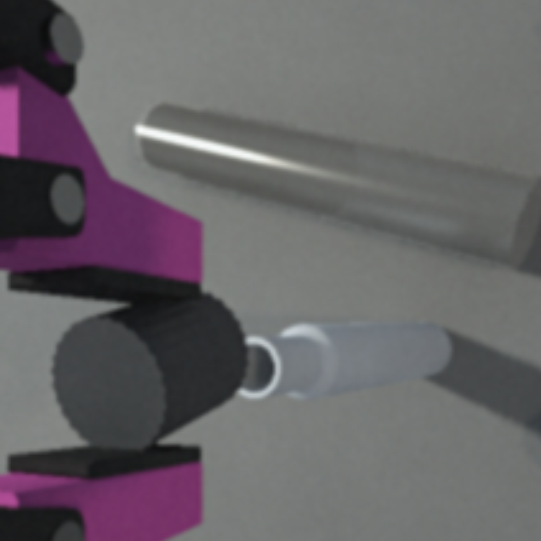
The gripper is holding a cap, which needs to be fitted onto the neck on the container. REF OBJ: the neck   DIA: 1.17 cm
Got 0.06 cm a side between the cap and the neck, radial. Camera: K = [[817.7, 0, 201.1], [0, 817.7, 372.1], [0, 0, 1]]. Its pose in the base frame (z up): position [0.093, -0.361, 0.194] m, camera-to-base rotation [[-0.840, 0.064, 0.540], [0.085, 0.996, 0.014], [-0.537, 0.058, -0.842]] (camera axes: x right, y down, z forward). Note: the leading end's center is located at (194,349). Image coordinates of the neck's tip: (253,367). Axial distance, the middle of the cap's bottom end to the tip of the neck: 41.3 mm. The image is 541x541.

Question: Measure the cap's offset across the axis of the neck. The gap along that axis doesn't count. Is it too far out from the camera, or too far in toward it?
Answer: Too far in toward the camera, 13.9 mm.

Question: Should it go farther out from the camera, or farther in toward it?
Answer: Farther out from the camera, 13.9 mm.

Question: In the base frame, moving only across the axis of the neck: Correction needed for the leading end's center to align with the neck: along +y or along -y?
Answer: +y

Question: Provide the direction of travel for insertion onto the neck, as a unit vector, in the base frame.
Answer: [0.00, 0.00, -1.00]

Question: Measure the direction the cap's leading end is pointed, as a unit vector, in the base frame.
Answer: [-0.02, -0.20, -0.98]

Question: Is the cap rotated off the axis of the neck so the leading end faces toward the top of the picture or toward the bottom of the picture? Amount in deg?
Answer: 11 degrees up

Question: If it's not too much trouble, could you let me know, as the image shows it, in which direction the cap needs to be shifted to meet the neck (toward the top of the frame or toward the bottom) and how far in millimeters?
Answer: Toward the bottom of the frame, 3.8 mm

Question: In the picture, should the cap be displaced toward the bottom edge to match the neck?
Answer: Yes

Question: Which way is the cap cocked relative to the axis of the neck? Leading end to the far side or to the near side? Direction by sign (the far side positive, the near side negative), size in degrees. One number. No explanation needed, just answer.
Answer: -1

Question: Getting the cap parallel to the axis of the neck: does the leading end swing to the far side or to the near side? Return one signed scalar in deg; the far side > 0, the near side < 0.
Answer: +1
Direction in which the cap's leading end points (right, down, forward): [0.53, -0.26, 0.81]
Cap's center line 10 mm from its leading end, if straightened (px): (152,351)
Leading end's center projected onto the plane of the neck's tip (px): (318,341)
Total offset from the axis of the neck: 14.4 mm
